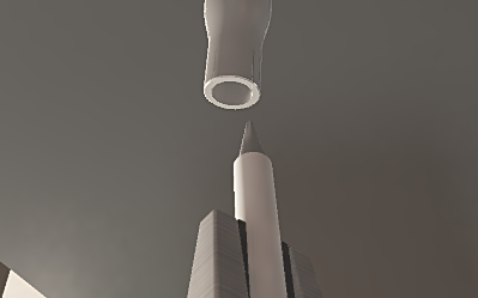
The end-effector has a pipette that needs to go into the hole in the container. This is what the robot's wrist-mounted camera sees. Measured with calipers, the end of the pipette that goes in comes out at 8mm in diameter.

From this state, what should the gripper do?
Tilt the pipette's rear end 4° left and 18° farther from the camera, pivoting on its tip. Move the pipette 5.7 mm left and 4.8 mm farther from the camera. Then push it straight in.
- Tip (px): (249, 122)
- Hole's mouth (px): (231, 93)
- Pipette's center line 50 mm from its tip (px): (261, 275)
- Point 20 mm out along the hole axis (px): (227, 151)
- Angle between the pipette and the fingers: 0°
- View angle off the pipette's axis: 40°
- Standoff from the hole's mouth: 12.9 mm
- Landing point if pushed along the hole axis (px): (251, 85)
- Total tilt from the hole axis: 18°
